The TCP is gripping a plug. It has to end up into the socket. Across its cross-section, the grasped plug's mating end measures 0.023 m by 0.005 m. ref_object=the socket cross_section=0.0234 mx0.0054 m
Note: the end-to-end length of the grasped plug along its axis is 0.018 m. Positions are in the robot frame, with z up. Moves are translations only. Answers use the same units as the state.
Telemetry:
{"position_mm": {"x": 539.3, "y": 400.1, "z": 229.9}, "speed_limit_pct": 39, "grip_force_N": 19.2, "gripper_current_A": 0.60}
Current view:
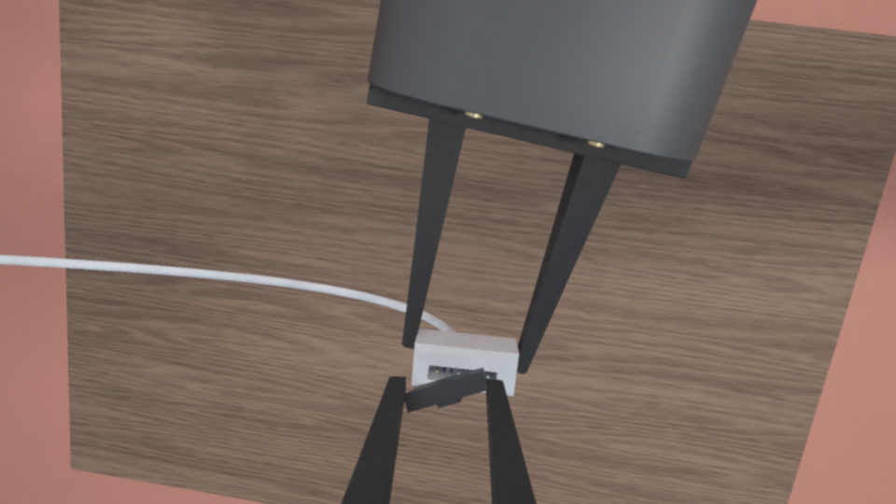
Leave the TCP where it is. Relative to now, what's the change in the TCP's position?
{"x": 0.0, "y": 0.0, "z": 0.0}

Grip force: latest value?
19.2 N
